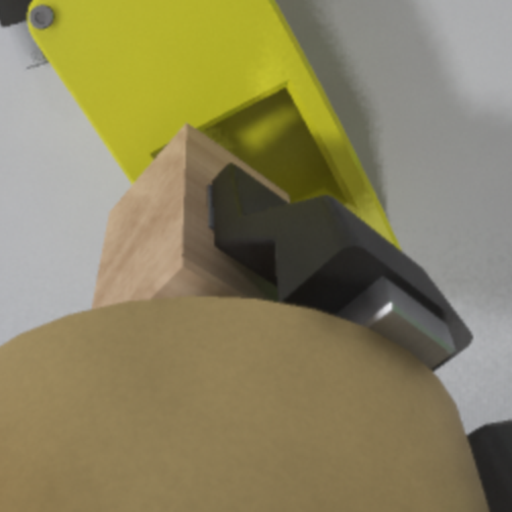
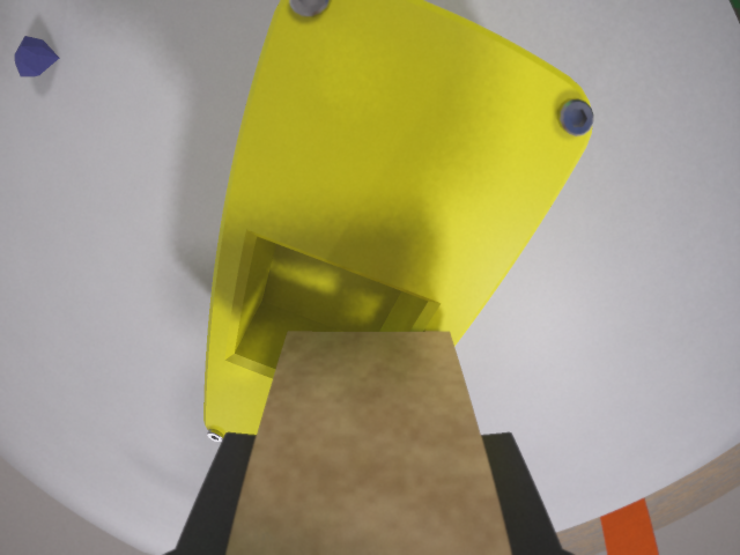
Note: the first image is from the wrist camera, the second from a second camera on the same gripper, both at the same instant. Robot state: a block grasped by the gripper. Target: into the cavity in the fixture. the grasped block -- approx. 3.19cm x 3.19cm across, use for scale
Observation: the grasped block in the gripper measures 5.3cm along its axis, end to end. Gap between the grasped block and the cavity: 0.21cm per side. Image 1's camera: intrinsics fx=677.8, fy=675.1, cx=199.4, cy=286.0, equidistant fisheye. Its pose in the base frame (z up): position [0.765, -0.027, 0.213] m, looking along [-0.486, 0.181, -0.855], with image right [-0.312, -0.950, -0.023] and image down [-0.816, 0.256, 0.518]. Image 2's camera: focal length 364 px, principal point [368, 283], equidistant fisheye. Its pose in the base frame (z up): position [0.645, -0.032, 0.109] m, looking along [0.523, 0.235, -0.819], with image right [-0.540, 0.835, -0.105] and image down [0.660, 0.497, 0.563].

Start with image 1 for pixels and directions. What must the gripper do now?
Tilt the block's back end 9° closer to the camera, pivoting on its tip. Twist it 21° clockwise, as seen from its back end. Shift the block 14.9 mm right and 2.8 mm closer to the camera. Then guide it straight in.
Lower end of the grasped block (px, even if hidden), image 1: [198, 200]
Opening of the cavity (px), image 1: [256, 180]
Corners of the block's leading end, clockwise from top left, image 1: [187, 125], [282, 193], [207, 266], [115, 209]
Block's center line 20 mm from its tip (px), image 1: [197, 248]
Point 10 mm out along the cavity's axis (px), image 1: [258, 196]
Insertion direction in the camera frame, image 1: [0.02, -0.52, 0.85]
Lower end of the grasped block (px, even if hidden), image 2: [368, 387]
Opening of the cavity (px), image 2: [316, 337]
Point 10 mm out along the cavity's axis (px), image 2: [305, 371]
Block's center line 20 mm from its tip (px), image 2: [368, 461]
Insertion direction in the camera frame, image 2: [0.11, -0.56, 0.82]
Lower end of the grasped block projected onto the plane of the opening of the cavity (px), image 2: [371, 370]
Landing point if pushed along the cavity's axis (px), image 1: [198, 192]
